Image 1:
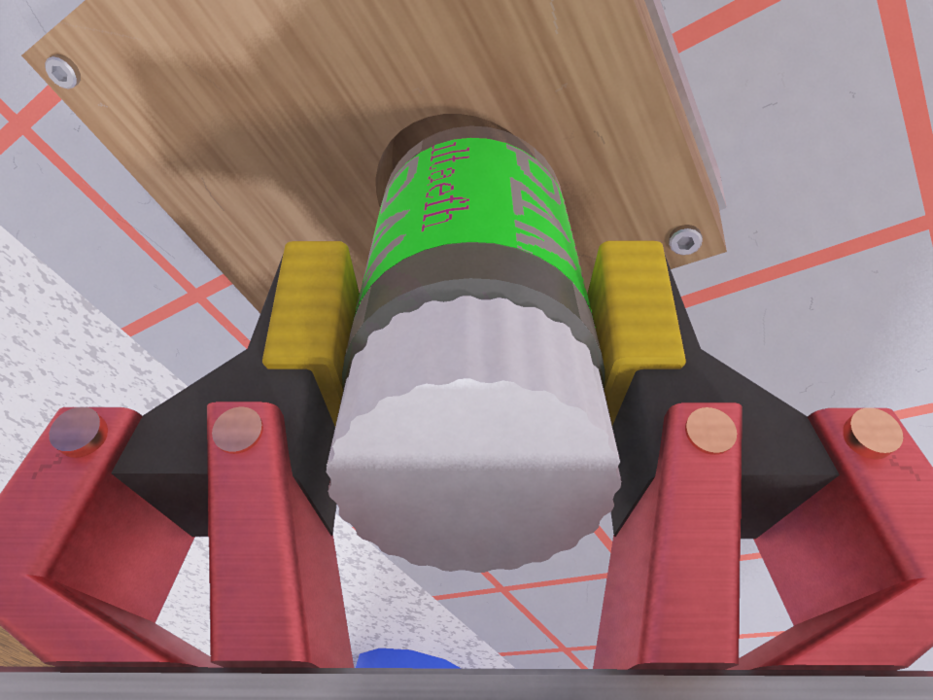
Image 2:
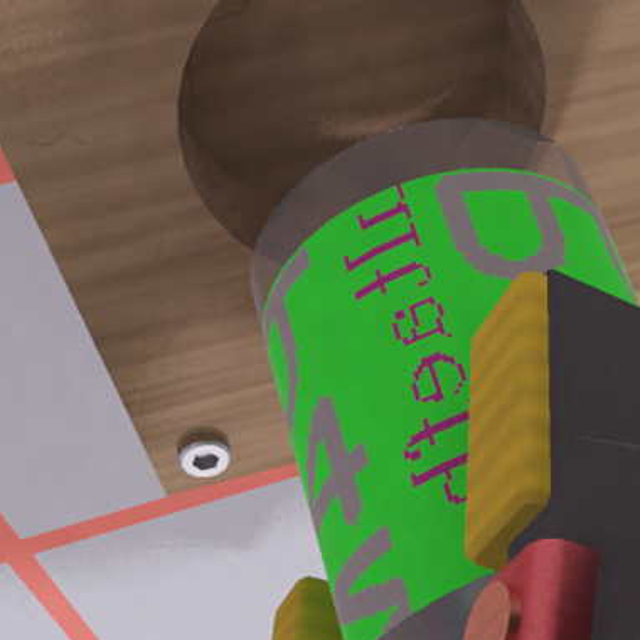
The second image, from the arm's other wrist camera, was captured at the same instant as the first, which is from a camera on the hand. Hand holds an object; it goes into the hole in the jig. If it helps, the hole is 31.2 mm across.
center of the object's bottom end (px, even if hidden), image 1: (473, 209)
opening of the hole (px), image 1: (460, 198)
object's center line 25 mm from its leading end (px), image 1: (473, 295)
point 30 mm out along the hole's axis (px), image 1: (422, 305)
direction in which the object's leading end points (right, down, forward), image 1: [0.01, -0.62, 0.78]
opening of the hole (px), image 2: (369, 124)
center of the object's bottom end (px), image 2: (419, 240)
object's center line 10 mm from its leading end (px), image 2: (452, 336)
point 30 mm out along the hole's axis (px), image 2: (468, 370)
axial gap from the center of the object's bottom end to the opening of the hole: 9.2 mm
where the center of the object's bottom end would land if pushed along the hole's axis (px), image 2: (392, 174)
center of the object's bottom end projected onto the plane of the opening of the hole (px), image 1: (482, 181)
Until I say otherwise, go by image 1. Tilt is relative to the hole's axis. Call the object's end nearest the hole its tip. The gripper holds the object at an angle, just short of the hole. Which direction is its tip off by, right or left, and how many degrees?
Left, 8 degrees
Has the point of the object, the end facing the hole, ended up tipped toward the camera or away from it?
Away from it
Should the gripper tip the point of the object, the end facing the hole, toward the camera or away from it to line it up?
Toward the camera
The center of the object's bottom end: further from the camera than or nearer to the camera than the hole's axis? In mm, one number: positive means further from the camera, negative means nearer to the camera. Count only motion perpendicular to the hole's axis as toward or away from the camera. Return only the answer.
-4.7
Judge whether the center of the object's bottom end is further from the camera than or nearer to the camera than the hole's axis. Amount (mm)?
4.7 mm nearer
